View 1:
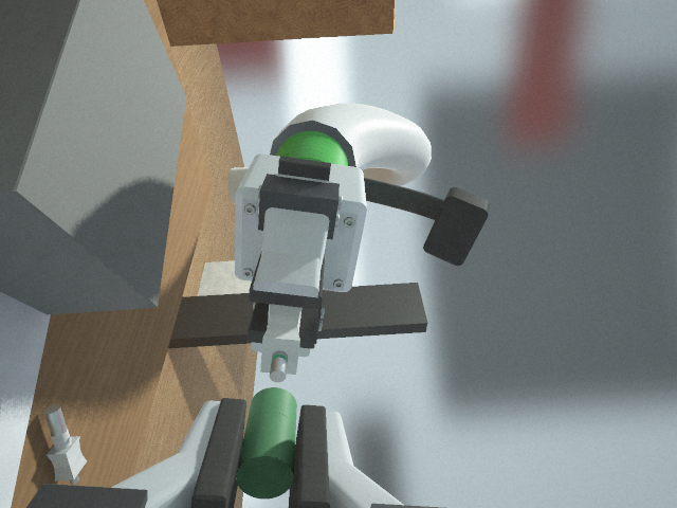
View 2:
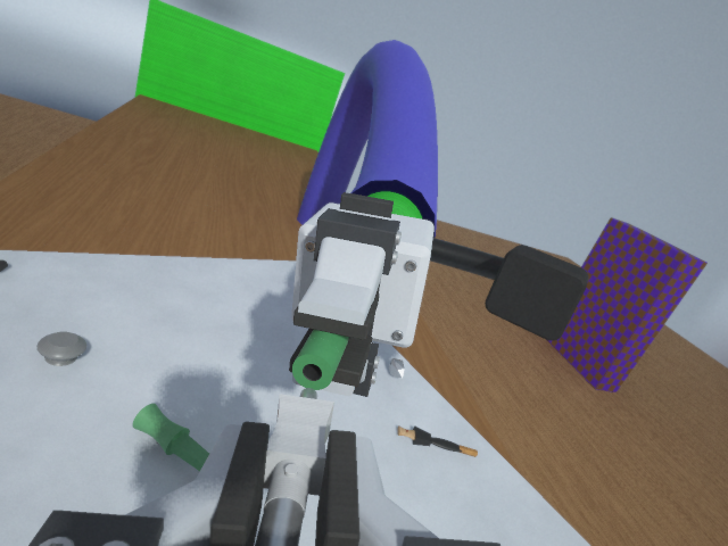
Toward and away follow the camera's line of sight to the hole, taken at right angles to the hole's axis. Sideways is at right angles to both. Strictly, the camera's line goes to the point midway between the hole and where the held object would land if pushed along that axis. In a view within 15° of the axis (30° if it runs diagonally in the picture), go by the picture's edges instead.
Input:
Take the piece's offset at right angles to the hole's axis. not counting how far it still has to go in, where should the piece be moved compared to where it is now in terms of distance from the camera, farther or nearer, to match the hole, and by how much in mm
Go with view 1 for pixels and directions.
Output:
farther, 2.2 mm

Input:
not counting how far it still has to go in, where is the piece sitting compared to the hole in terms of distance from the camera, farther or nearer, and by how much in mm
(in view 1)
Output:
nearer, 2.2 mm

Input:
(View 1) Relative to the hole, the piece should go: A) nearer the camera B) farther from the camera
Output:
B

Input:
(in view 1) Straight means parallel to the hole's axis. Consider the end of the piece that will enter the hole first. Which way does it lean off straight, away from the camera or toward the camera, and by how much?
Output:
Away from the camera, 9°

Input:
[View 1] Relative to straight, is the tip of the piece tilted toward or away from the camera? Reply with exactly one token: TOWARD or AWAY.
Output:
AWAY
